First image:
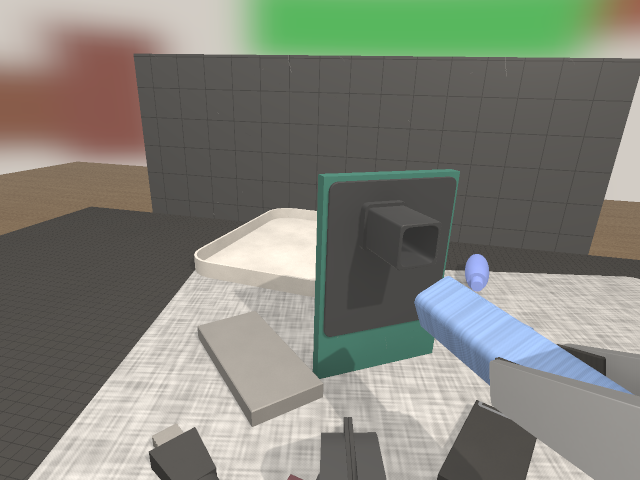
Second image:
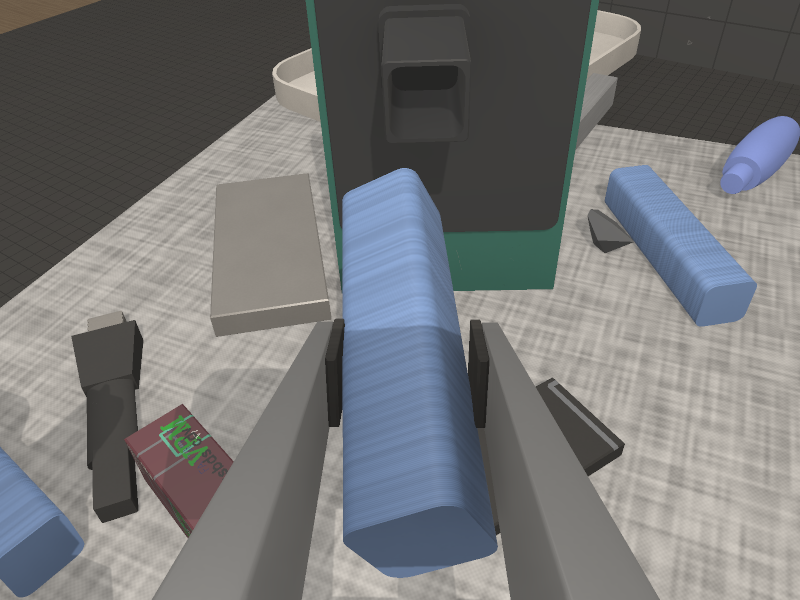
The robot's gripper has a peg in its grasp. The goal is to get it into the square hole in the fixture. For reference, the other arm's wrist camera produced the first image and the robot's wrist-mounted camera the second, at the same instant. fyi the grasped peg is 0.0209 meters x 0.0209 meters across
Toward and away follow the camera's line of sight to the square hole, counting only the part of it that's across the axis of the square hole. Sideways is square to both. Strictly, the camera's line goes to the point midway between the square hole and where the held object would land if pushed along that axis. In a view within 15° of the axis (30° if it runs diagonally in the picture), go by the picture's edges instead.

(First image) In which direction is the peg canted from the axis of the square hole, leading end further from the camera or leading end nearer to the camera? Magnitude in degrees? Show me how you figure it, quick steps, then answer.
Leading end at (436, 302)
30 mm back along its center line: (488, 341)
If it were straight, that would be at (485, 338)
The difference has a component of 4.8 px further from the camera
At about 1.68 px/mm, that's 4.8 / 1.68 = 2.9 mm
Its back end leans asin(2.9 / 30) = 6° that way, so its leading end points nearer to the camera
Final answer: nearer, 6 degrees

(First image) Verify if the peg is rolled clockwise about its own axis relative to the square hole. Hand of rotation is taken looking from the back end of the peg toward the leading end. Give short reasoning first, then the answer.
Across its leading end, its midline runs from (417, 314) to (454, 290)
Matched to the square hole, that would run from (417, 306) to (454, 298)
So it's rolled about 24° anticlockwise
Final answer: no

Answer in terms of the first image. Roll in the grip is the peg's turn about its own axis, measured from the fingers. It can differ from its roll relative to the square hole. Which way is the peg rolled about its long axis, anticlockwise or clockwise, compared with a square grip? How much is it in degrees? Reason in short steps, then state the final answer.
Across its leading end, its midline runs from (417, 314) to (454, 290)
Square in the fingers, that would run from (417, 306) to (454, 298)
So it's rolled about 26° anticlockwise
Final answer: anticlockwise, 26 degrees

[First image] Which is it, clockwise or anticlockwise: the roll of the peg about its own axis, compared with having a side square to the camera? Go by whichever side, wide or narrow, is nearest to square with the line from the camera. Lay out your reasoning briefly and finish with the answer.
Across its leading end, its midline runs from (417, 314) to (454, 290)
Square to the camera, that would run from (421, 320) to (450, 283)
So it's rolled about 28° clockwise
Final answer: clockwise

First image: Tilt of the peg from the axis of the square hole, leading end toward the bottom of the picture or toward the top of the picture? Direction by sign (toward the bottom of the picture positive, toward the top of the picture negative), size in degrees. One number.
-1

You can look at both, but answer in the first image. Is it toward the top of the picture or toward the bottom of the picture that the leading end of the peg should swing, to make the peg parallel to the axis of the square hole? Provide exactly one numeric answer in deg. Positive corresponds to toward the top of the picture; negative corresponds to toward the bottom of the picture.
-1
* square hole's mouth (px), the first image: (419, 246)
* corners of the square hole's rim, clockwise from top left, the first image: (403, 228), (439, 224), (434, 263), (399, 267)
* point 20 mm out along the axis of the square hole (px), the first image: (444, 260)
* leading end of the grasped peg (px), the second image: (392, 210)
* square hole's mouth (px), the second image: (426, 103)
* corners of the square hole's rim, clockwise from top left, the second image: (386, 67), (466, 64), (463, 137), (390, 139)
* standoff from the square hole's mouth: 29.9 mm
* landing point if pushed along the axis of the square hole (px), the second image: (394, 153)
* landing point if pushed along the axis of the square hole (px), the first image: (400, 275)
